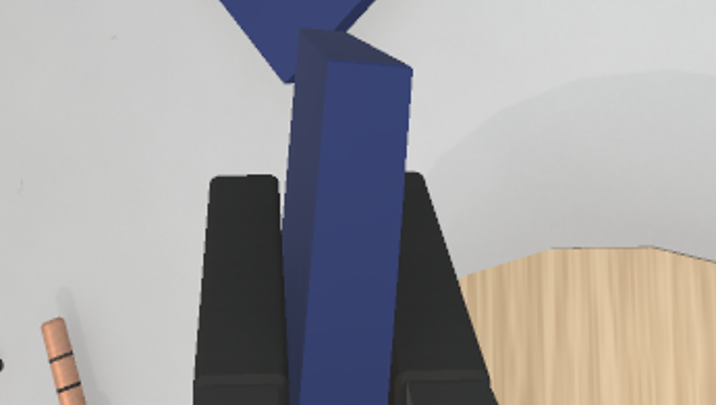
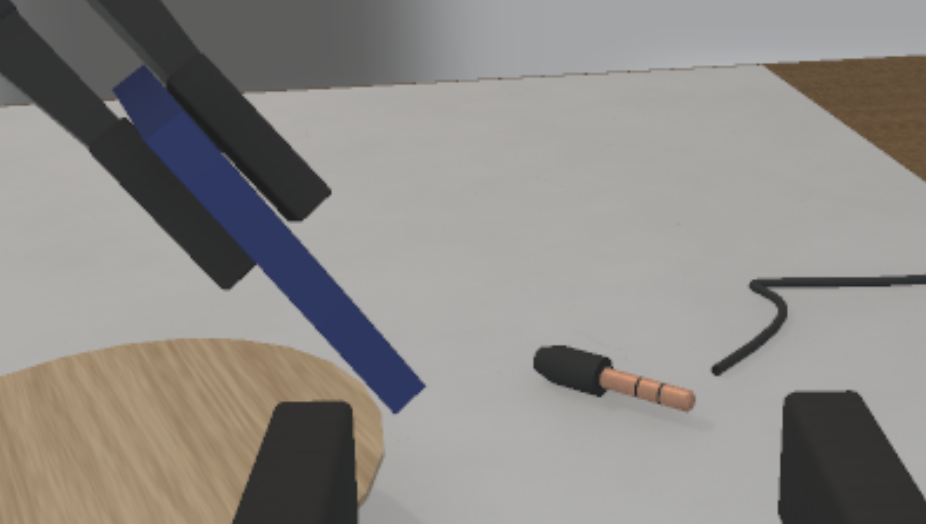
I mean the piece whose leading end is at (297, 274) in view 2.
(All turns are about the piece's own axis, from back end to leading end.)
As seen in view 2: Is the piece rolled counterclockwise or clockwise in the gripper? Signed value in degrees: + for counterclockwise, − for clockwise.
0
